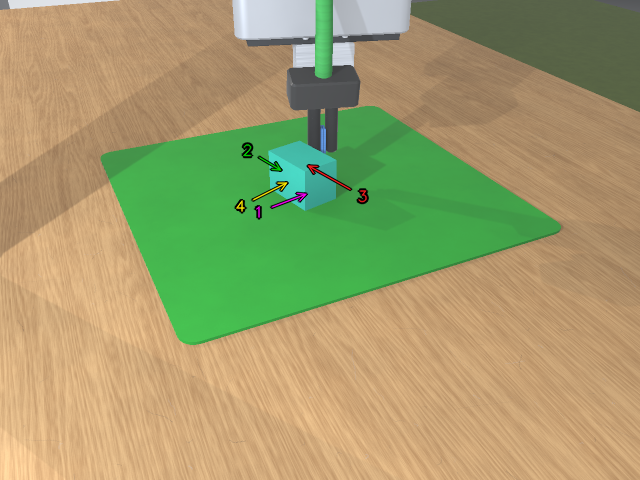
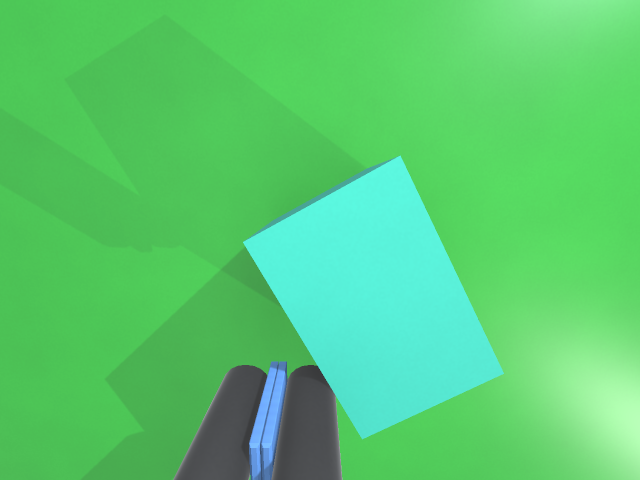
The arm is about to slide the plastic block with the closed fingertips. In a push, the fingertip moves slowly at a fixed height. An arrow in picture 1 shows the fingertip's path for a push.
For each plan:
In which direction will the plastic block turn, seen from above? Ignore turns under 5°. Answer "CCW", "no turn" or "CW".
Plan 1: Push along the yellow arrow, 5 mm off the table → CW
